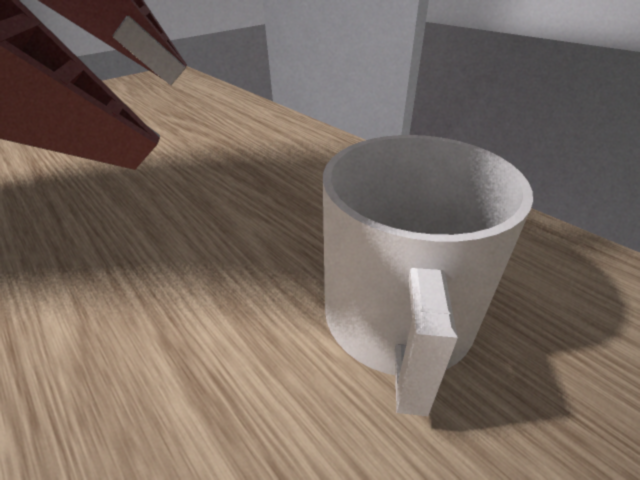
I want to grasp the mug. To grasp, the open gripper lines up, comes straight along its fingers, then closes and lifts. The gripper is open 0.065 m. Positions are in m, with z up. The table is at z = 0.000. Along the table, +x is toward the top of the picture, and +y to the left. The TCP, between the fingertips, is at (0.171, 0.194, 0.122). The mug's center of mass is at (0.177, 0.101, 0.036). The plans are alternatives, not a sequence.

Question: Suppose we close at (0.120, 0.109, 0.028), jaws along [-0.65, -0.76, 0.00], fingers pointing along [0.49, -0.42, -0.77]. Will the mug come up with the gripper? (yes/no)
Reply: yes

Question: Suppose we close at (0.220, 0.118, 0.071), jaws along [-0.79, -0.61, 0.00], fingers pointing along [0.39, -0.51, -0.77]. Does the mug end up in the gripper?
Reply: Yes.

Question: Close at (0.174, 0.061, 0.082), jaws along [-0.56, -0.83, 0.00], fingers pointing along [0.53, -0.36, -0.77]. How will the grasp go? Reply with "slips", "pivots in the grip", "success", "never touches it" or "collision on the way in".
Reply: success

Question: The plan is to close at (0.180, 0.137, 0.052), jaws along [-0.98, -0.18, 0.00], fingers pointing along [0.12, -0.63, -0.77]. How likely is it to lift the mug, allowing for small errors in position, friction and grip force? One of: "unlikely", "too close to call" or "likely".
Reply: unlikely

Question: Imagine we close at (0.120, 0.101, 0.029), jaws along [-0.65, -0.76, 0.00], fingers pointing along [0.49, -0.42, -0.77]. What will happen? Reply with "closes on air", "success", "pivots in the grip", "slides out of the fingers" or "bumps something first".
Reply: success

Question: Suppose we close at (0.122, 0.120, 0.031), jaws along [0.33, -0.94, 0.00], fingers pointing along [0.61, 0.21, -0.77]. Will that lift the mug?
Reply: Yes

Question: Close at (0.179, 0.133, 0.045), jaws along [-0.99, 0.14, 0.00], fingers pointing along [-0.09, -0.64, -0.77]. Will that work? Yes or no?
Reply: No

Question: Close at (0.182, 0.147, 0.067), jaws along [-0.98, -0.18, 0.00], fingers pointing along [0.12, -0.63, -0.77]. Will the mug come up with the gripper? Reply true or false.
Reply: false

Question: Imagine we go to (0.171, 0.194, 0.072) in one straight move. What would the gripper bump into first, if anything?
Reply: Nothing

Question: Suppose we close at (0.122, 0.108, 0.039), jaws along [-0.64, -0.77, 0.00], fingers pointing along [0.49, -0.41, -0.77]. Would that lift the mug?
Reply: Yes
